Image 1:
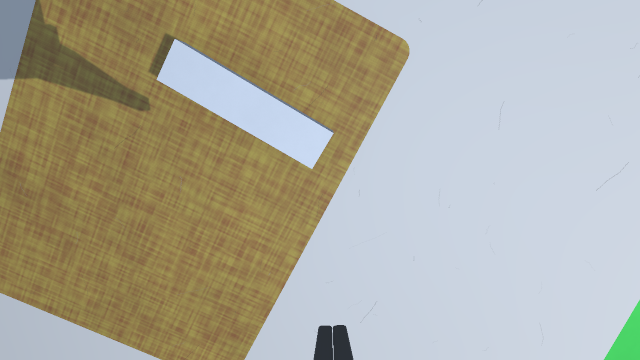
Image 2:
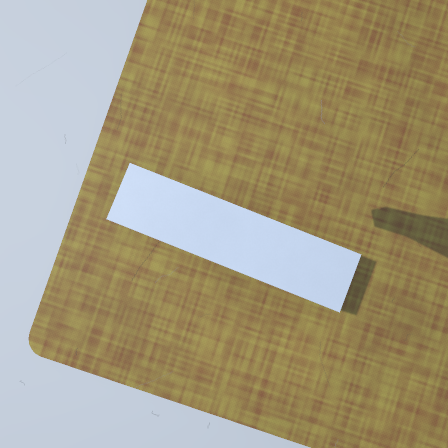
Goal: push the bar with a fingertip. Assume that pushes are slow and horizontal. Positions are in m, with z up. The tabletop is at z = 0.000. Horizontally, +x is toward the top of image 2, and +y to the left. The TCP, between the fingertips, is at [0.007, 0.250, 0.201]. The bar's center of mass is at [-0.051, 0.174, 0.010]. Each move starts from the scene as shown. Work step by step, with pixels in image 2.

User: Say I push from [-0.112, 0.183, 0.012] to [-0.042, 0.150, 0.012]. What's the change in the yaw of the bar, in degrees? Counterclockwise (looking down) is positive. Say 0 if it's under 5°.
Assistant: Center of mass: [233, 237]
Path: [218, 343] to [274, 220]
Looking along the push, its line passes 0.018 m right of the center of mass.
Pushing on the right turns it counterclockwise.
Answer: 32

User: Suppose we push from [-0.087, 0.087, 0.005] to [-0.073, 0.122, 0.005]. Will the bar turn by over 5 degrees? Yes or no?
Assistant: Center of mass: [233, 237]
Path: [378, 297] to [319, 273]
The line of the push goes through the center of mass.
That leaves almost no lever to turn it.
Answer: No

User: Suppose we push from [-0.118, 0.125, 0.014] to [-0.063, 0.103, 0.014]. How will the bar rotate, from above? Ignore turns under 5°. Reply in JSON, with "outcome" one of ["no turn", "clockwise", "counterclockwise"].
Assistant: Center of mass: [233, 237]
Path: [319, 353] to [355, 257]
Looking along the push, its line passes 0.071 m right of the center of mass.
Pushing on the right turns it counterclockwise.
Answer: {"outcome": "counterclockwise"}
